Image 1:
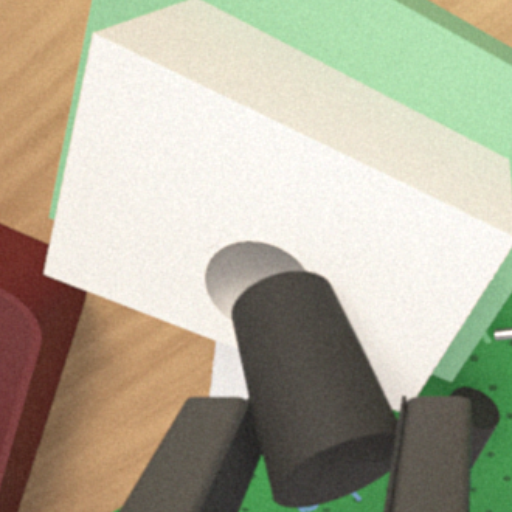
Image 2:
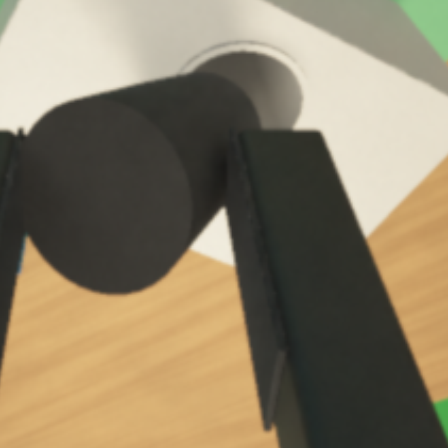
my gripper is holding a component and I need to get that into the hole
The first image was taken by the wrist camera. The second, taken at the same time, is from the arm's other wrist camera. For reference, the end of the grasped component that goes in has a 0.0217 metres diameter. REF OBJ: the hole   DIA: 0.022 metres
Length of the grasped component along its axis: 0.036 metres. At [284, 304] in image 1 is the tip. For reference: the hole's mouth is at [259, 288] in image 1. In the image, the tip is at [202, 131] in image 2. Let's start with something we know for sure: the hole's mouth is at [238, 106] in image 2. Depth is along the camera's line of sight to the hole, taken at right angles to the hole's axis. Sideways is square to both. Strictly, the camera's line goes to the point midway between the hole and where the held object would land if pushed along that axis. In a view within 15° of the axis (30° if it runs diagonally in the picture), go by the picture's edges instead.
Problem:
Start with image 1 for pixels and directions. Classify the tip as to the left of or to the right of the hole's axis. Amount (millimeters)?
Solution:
Right, 5.6 mm
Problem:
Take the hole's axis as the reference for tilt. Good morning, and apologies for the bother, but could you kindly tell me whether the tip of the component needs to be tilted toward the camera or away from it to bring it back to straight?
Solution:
Away
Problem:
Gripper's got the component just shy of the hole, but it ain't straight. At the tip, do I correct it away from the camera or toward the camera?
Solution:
Away
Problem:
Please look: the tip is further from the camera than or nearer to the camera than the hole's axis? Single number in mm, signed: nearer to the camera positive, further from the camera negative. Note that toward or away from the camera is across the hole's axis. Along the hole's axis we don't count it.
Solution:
3.9
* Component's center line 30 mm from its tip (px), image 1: [331, 438]
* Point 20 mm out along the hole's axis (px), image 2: [258, 185]
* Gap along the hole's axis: 6.7 mm
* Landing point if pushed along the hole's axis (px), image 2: [198, 108]
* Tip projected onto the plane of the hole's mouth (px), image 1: [292, 286]
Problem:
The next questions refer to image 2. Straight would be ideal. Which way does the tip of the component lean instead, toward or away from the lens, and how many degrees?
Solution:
Away from the lens, 29°
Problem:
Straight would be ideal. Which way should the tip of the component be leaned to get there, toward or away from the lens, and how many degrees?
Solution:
Toward the lens, 29°
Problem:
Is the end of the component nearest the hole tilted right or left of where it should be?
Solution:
right
